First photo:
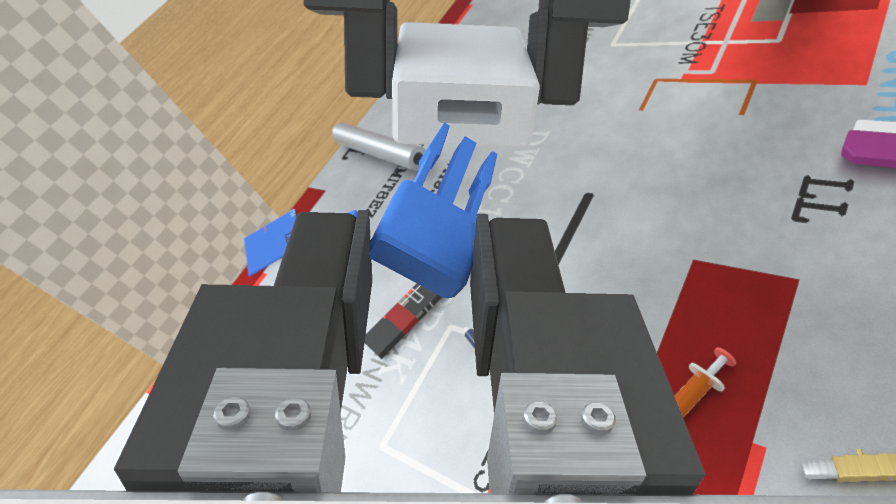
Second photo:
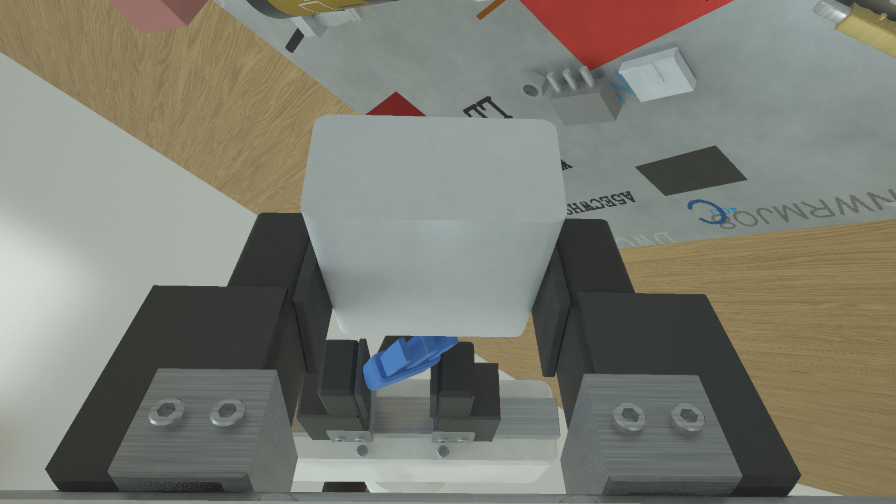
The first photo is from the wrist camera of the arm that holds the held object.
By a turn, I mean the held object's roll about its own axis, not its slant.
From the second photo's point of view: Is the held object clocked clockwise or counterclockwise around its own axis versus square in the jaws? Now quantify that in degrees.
Counterclockwise, 23°

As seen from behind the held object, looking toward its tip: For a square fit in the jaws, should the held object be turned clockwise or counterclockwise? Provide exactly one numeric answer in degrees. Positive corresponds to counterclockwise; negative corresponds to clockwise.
23
